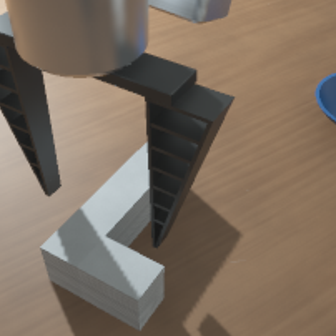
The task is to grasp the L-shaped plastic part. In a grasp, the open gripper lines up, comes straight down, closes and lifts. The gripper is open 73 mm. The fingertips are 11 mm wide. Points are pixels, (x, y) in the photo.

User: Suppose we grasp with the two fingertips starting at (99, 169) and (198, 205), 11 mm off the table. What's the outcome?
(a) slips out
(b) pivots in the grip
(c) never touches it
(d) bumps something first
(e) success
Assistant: e
